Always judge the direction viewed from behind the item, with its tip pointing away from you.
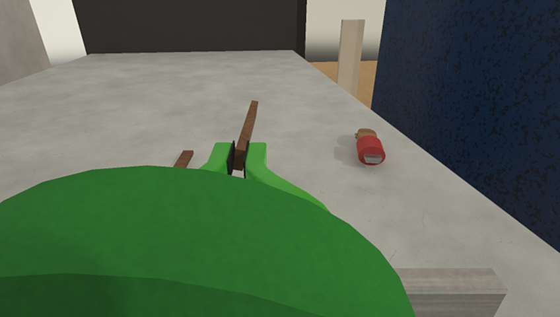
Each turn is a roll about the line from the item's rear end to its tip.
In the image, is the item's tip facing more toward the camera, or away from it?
away
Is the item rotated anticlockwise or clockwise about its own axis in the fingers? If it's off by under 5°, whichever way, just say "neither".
clockwise
